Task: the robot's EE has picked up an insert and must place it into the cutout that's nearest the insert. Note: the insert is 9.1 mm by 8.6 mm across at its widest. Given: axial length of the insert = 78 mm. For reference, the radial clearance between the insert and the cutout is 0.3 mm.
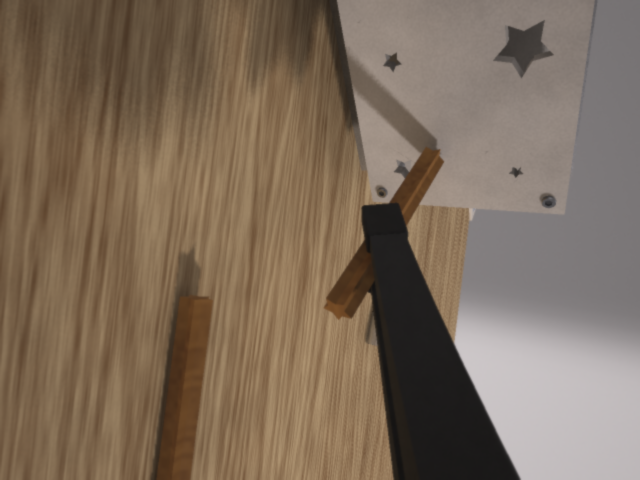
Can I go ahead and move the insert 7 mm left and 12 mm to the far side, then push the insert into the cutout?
No. Swing the insert's tail end 6 deg to the near side, pivoting on its tip. Roll it 7 deg counterclockwise, as seen from its tail end. Then make that move, and slide it straight in.

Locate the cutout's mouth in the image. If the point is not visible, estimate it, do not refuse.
(404, 168)

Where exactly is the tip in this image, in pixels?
(432, 156)

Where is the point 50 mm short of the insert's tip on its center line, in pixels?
(379, 242)

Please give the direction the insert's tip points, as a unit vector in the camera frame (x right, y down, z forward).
[0.49, -0.66, 0.57]

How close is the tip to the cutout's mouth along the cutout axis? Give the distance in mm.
2 mm

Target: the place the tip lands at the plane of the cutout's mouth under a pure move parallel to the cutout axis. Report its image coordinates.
(434, 154)
